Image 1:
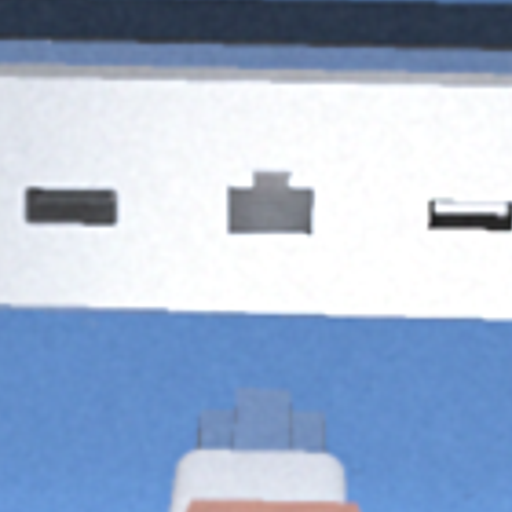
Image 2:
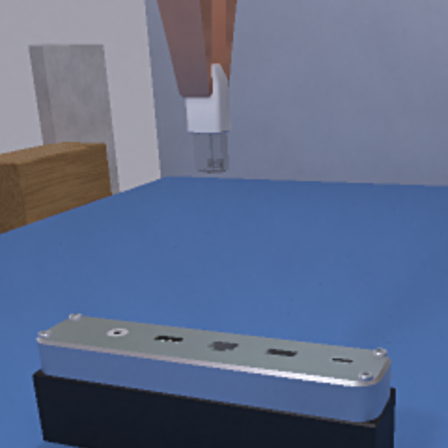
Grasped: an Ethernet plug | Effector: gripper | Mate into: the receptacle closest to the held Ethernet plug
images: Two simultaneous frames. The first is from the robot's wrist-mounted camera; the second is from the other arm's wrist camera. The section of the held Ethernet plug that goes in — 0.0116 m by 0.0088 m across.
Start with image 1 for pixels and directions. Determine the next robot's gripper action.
It's lined up and straight, so guide it straight in.
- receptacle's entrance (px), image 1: [270, 211]
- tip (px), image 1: [262, 441]
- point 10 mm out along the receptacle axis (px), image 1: [270, 233]
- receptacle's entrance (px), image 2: [223, 345]
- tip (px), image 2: [212, 170]
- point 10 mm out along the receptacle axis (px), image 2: [222, 324]
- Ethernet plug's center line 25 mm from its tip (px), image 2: [208, 105]
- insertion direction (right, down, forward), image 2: [0.03, 0.93, 0.37]
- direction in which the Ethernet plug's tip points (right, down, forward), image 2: [0.02, 0.93, 0.37]
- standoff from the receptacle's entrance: 76 mm
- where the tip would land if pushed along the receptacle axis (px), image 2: [223, 345]
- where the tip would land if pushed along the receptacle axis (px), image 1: [271, 211]
